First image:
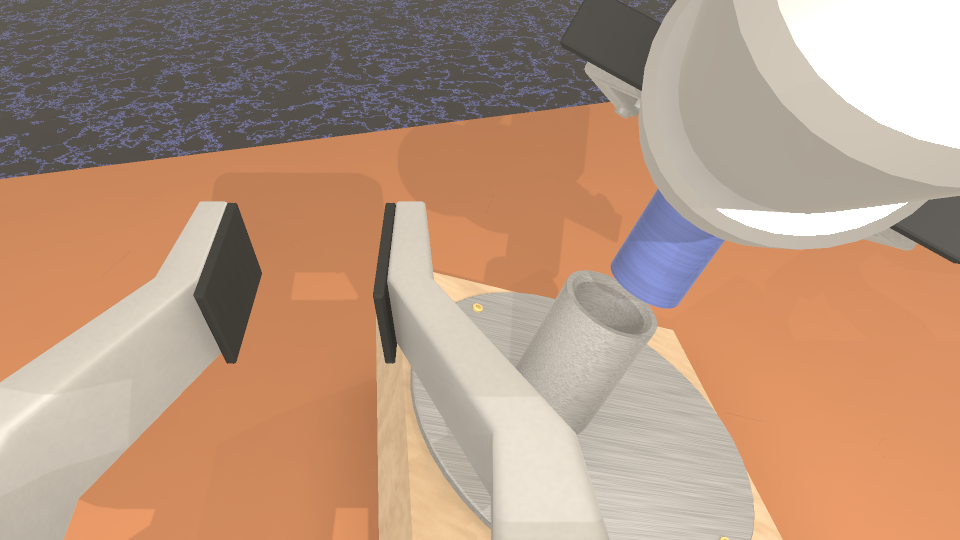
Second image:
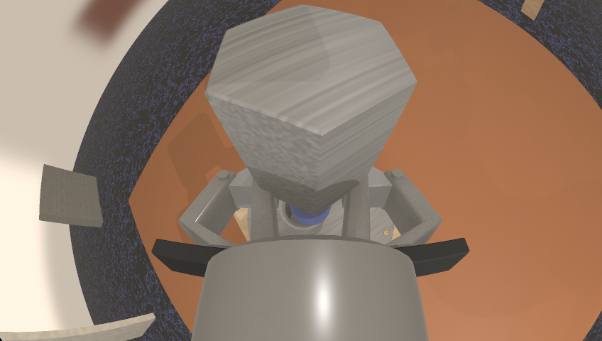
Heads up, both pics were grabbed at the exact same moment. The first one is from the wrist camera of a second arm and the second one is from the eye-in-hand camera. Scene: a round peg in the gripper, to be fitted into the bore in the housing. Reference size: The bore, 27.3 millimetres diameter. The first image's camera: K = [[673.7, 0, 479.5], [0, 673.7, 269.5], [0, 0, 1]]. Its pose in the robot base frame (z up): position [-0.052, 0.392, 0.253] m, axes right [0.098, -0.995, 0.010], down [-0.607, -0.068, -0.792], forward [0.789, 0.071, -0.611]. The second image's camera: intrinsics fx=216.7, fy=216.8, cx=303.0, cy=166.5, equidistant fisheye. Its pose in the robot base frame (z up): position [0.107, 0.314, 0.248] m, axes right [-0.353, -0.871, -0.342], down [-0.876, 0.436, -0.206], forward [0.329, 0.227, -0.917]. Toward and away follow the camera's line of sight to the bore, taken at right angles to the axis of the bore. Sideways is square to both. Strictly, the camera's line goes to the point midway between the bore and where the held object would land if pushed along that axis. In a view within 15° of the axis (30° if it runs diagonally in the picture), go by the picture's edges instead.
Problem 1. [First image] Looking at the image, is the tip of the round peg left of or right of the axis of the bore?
Right
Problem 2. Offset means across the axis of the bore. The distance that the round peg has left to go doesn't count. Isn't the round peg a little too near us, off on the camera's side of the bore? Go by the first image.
Yes
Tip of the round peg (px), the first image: [645, 282]
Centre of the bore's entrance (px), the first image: [612, 302]
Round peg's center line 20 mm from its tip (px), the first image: [677, 235]
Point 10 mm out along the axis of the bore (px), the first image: [626, 281]
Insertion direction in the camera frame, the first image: [-0.38, 0.76, 0.53]
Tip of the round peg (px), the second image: [310, 206]
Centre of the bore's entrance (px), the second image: [303, 206]
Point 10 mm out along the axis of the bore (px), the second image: [302, 202]
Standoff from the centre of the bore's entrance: 15.5 mm
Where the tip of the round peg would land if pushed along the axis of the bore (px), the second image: [310, 211]
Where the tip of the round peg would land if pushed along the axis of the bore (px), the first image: [622, 315]
